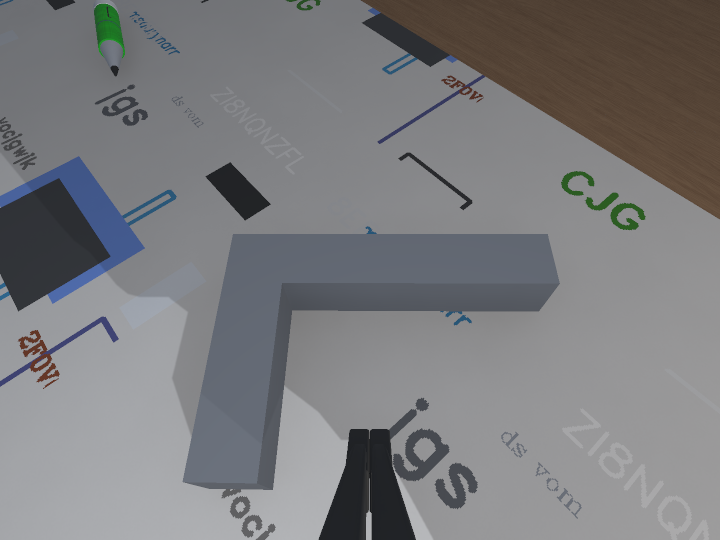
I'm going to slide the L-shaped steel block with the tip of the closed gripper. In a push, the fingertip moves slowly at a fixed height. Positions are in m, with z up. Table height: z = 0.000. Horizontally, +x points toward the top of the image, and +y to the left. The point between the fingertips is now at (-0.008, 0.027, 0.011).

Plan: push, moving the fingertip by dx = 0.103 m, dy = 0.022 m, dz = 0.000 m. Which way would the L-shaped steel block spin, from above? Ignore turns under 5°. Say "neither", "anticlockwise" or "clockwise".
neither

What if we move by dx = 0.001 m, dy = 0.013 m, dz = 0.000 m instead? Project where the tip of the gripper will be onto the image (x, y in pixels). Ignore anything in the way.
(337, 443)

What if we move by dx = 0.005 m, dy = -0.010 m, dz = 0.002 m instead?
(394, 431)

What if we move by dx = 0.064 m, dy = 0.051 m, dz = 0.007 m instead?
(253, 294)

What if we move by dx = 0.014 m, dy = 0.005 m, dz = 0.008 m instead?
(356, 404)
